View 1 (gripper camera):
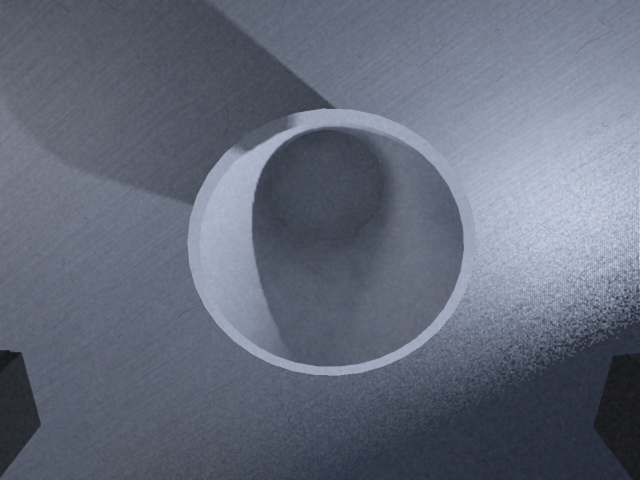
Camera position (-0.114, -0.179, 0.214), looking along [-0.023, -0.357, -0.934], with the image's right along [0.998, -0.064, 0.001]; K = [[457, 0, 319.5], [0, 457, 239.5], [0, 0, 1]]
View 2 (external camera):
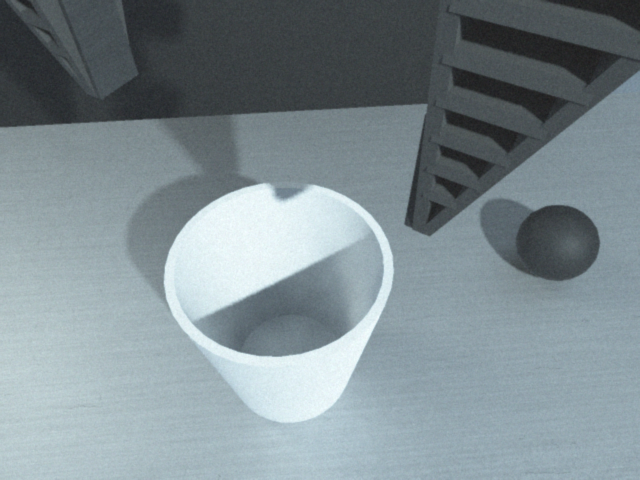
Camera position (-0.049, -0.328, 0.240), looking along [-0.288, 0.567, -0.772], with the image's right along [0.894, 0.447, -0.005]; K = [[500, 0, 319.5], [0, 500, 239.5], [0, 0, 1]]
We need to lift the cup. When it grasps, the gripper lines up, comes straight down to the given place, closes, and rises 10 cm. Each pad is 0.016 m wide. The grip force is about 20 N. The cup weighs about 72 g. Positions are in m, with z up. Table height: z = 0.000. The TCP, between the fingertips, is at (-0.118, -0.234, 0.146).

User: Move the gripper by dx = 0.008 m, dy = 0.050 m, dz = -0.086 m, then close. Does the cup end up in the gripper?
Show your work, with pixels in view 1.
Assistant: Open fingertips: (169, 80) and (496, 82)
Their height above the table: 0.060 m
Way in: clear.
The fingers overlap it by 0.028 m from their tips.
They meet a corner or a slope.
That's too steep for friction to hold.
Answer: No

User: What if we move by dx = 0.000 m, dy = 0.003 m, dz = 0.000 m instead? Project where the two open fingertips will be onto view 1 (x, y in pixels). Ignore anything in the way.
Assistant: (28, 374) and (603, 377)

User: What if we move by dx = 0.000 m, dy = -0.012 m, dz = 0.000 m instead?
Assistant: (52, 439) and (592, 441)

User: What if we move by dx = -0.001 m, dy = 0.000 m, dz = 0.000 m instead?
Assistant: (27, 389) and (594, 392)

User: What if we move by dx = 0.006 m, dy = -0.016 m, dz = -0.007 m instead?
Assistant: (103, 427) and (602, 429)

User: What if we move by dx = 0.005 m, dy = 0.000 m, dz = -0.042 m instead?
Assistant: (144, 283) and (530, 285)
